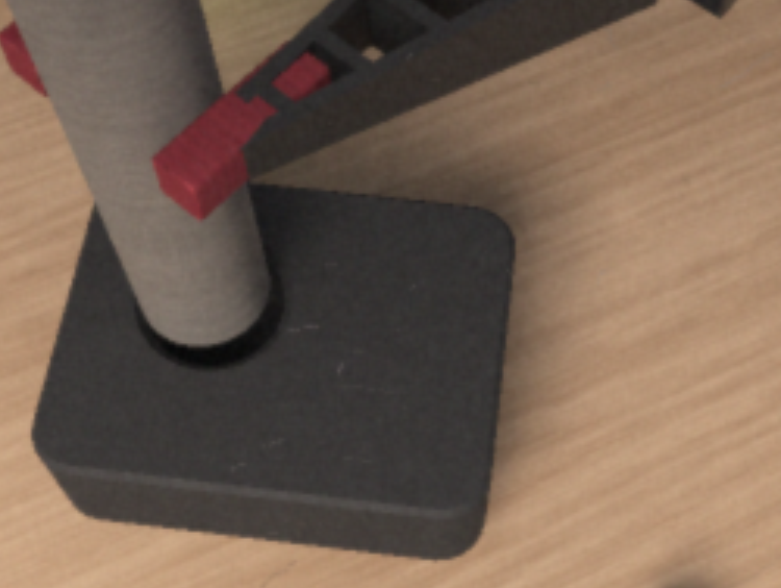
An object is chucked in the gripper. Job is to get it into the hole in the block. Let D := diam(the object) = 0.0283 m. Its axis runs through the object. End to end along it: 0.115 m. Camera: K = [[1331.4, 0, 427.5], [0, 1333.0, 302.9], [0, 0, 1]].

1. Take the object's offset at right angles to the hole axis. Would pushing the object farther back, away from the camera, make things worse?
Yes
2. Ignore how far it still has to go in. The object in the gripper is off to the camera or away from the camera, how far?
Away from the camera, 2.1 mm.
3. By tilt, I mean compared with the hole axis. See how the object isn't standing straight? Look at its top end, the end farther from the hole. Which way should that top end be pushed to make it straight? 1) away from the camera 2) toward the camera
2
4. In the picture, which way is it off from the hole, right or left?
left
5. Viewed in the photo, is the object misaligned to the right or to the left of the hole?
Left
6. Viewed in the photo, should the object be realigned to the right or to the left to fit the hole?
Right
